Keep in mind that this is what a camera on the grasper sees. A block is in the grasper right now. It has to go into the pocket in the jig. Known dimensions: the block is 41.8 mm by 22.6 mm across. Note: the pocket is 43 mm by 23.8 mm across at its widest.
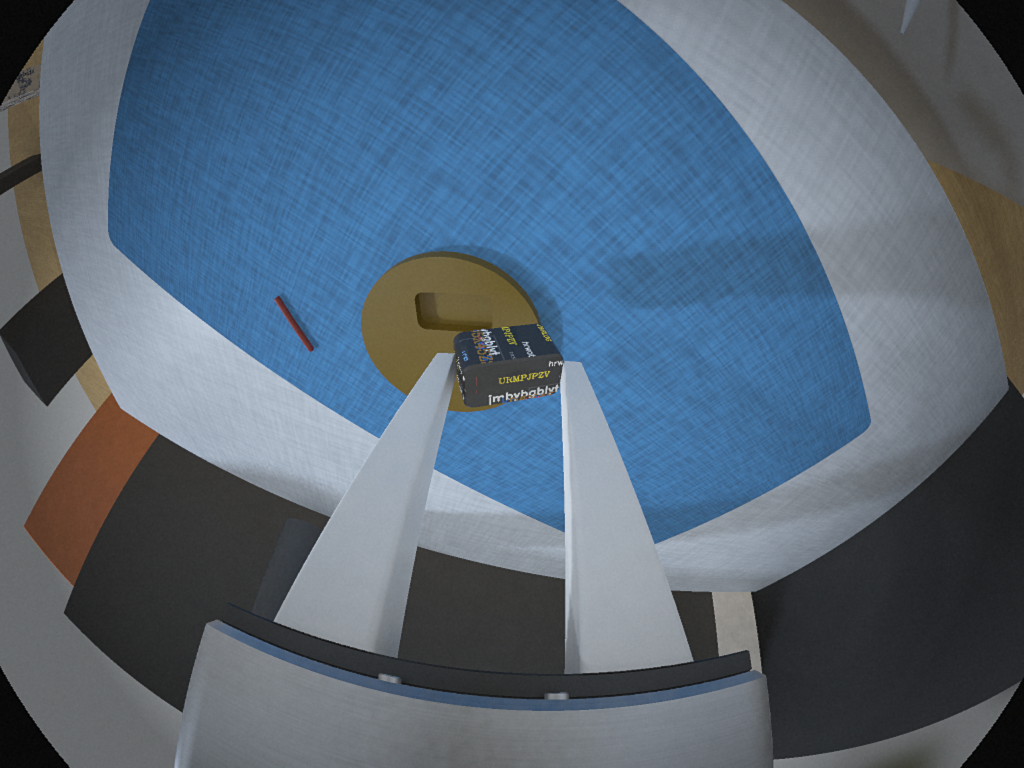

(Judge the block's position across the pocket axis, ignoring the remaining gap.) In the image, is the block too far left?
No
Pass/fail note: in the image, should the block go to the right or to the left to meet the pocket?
To the left
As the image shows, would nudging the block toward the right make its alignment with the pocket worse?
Yes
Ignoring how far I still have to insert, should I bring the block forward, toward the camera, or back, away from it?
I should bring it back.
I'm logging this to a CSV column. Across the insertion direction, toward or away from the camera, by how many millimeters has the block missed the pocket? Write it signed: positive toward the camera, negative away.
12.2
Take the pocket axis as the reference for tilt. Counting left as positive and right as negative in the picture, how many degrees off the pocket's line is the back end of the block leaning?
-20°
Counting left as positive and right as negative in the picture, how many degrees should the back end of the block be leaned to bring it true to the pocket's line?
20°
